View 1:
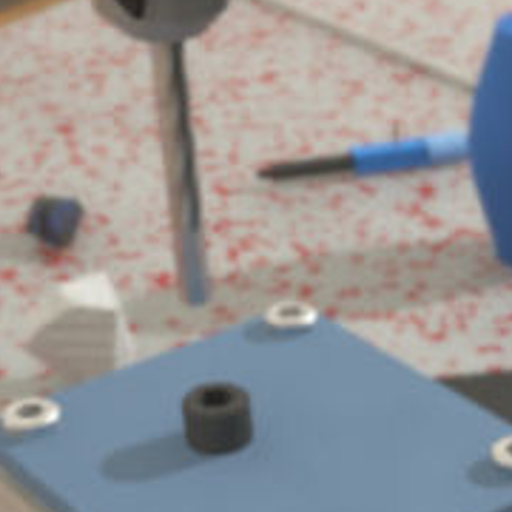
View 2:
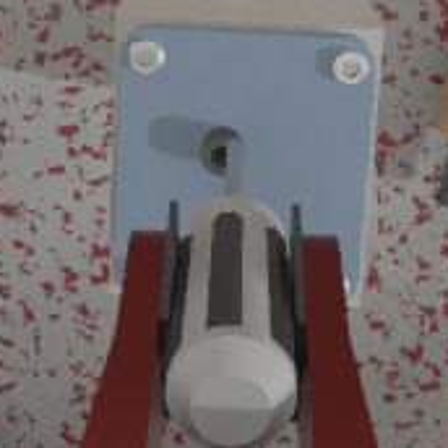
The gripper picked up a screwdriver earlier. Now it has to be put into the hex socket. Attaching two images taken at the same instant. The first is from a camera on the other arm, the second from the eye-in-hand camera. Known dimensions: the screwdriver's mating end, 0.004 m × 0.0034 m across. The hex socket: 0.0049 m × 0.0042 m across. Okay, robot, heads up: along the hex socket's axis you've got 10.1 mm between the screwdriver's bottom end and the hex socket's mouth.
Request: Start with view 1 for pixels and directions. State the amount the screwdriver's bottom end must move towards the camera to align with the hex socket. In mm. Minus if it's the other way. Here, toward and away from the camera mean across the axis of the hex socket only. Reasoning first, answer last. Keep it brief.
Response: View 1: leading end at [196, 300], hex socket at [215, 397]
View 2: leading end at [236, 148], hex socket at [222, 157]
Let g be the gap along the axis, d the offset away from view 1's camera, and s the offset to the right in view 1
s ≈ -1.0 mm
In view 1 it looks 12.0 mm out along the axis: 0.86 g + 0.51 d = 12.0
In view 2 it looks -1.8 mm out along the axis: 0.38 g - 0.8 d + 0.47 s = -1.8
Solving: g = 10.1 mm, d = 6.5 mm
So: 6.5
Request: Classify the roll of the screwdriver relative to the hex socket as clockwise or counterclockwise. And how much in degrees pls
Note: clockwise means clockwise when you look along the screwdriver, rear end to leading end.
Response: Hard to tell from this view: probably between 6 degrees clockwise and 26 degrees counterclockwise. A closer look or another angle would help.
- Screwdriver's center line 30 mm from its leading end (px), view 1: [168, 59]
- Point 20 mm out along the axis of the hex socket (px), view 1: [198, 248]
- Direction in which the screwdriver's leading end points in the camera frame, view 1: [-0.02, 0.82, 0.57]
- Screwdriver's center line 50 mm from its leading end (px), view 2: [233, 289]
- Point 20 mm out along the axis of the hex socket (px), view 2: [220, 201]
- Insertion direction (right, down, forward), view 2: [0.03, -0.24, 0.97]
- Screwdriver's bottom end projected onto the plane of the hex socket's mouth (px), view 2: [236, 128]
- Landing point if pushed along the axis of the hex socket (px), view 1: [204, 372]
